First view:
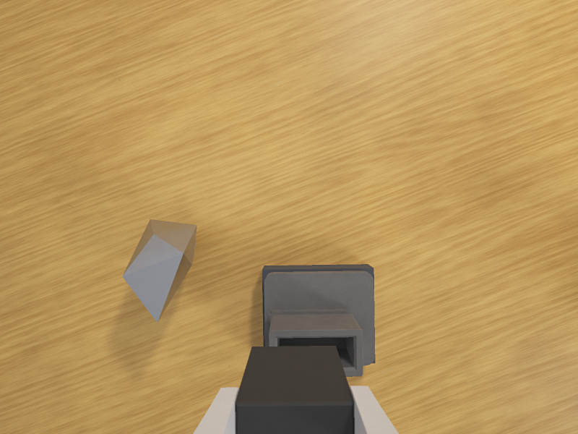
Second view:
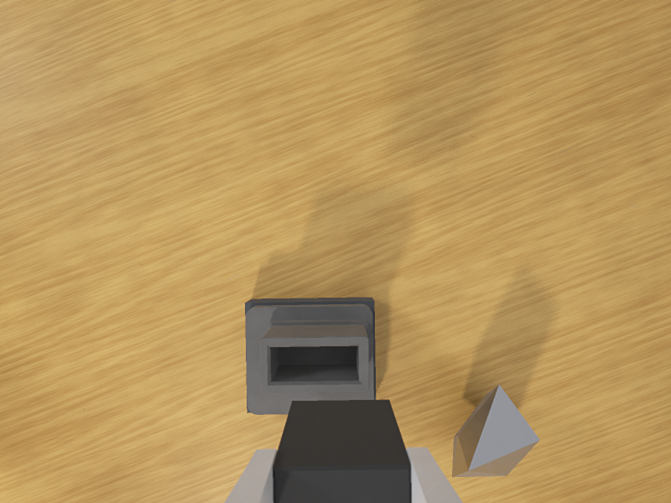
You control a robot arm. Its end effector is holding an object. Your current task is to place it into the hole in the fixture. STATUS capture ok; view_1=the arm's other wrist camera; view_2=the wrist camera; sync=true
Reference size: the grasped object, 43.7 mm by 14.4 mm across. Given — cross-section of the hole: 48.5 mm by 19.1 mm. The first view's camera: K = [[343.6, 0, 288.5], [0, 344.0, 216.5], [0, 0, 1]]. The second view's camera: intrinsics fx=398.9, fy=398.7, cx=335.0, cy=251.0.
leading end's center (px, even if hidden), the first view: (293, 359)
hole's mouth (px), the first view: (315, 353)
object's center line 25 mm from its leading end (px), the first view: (294, 382)
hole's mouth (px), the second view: (314, 364)
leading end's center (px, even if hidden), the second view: (340, 415)
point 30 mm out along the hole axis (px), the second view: (310, 383)
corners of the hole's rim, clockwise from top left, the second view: (269, 347), (358, 346), (359, 381), (270, 382)
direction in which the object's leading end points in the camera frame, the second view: [0.01, -0.01, 1.00]
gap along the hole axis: 36.9 mm
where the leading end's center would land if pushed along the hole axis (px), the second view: (340, 386)
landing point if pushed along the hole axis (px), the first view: (293, 334)
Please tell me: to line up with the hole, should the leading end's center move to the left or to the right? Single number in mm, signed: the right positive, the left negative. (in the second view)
-15.1
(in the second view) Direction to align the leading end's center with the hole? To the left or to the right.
left
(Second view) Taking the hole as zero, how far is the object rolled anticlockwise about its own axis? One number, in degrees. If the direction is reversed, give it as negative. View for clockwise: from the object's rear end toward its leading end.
0
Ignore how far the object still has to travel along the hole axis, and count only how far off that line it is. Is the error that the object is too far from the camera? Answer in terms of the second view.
Yes
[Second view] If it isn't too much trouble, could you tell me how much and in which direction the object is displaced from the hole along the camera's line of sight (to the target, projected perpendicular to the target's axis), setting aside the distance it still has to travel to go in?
10.8 mm away from the camera
